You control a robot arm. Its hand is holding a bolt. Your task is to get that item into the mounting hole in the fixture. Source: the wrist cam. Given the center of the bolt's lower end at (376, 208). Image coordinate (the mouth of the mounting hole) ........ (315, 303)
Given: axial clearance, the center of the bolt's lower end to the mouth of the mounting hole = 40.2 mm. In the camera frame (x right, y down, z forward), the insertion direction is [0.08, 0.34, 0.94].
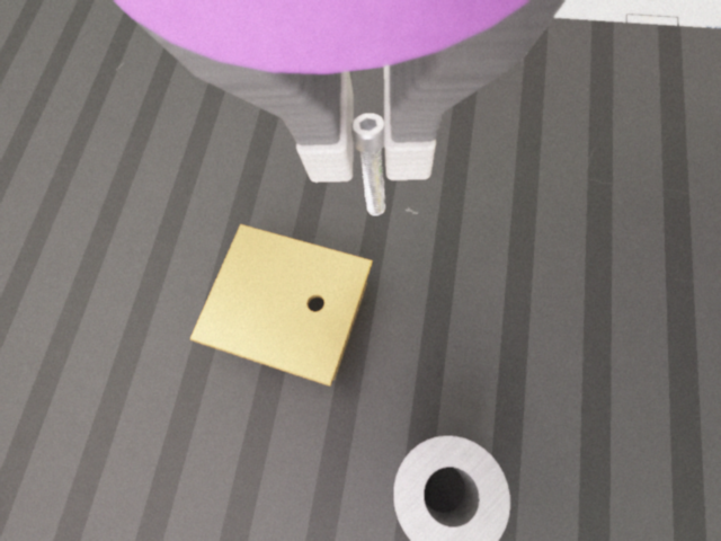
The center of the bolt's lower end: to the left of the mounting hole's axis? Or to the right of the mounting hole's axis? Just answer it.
right
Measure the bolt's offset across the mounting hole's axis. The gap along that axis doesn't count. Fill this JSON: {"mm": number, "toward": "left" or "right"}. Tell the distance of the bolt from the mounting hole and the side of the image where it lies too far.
{"mm": 26, "toward": "right"}
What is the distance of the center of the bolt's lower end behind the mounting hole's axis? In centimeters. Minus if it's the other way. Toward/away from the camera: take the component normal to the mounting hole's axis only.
+0.7
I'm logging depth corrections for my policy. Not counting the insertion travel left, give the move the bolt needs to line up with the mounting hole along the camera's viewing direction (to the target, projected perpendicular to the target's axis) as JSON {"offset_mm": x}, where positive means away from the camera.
{"offset_mm": -7}
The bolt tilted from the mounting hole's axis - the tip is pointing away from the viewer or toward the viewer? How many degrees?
toward, 9.7°
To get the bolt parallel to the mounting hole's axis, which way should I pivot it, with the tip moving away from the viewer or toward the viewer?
away
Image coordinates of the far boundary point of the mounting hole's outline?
(313, 294)
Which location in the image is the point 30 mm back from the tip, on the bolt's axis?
(368, 126)
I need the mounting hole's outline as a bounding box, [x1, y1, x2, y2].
[306, 294, 324, 312]
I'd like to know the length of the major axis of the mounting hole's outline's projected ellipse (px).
18 px
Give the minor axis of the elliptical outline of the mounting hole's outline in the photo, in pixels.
17 px
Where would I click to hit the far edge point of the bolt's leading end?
(373, 201)
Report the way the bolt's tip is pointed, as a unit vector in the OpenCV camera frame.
[0.09, 0.50, 0.86]
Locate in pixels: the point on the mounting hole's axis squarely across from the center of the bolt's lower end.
(290, 261)
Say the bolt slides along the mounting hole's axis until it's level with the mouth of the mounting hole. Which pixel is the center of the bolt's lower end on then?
(382, 261)
